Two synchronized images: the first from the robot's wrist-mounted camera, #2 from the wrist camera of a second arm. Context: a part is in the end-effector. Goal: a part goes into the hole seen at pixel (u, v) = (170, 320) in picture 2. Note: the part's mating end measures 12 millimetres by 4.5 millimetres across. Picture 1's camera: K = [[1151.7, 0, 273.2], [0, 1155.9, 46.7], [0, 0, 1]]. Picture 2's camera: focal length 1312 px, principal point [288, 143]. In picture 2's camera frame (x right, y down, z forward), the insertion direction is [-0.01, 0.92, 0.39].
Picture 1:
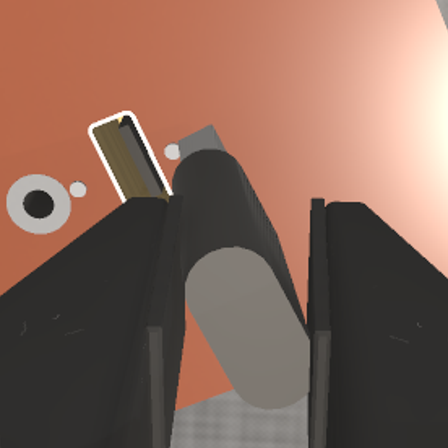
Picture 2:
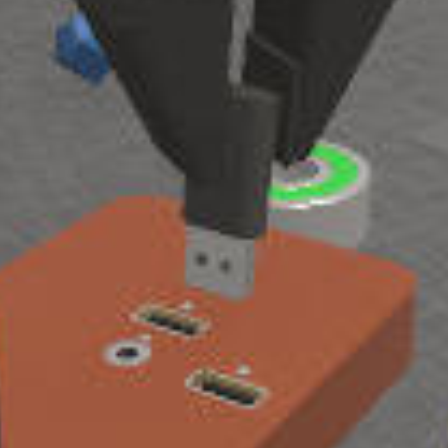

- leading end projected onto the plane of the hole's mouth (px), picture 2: [217, 303]
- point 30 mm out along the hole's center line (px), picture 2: [165, 165]
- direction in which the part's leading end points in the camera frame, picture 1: [-0.13, -0.25, 0.96]
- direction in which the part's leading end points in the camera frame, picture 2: [-0.10, 0.95, 0.29]
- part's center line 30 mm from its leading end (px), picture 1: [244, 291]
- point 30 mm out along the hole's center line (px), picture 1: [91, 290]
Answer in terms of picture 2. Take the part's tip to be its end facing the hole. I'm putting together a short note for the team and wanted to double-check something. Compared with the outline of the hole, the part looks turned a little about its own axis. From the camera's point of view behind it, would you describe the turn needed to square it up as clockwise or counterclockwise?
Clockwise
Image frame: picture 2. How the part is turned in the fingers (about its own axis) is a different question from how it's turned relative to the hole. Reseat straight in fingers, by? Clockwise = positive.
+27°
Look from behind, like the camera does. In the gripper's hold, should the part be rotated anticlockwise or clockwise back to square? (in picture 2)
It should be rotated clockwise by 27 degrees.
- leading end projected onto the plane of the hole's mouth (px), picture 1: [218, 165]
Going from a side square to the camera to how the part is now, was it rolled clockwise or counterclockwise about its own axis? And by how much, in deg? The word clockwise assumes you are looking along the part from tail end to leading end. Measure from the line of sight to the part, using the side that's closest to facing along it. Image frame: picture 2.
Hard to tell from this view: somewhere between 43° clockwise and 14° clockwise. A closer look or another angle would help.
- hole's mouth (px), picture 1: [132, 166]
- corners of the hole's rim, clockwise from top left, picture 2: [133, 317], [149, 305], [207, 324], [191, 337]
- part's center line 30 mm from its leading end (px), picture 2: [232, 129]
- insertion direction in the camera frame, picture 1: [0.01, -0.29, 0.96]
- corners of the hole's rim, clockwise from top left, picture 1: [90, 128], [129, 113], [173, 204], [135, 219]
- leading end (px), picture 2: [217, 289]
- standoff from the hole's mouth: 2.9 mm
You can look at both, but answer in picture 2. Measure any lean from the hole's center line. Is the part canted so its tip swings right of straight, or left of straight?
Left
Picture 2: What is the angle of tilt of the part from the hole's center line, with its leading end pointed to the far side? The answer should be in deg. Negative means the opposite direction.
-6
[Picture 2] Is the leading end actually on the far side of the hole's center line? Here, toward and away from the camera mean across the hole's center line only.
yes
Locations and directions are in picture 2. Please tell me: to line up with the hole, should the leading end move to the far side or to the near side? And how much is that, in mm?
near side, 5.7 mm
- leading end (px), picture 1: [217, 175]
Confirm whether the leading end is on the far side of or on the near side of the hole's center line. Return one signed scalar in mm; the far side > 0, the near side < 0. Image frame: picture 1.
-2.7
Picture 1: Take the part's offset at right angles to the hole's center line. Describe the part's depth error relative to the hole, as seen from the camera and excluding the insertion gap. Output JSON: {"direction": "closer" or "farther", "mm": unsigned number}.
{"direction": "closer", "mm": 2.7}
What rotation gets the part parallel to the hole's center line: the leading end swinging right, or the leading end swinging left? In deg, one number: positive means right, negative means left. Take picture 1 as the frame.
7
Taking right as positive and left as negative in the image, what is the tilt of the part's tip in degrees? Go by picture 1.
-7°
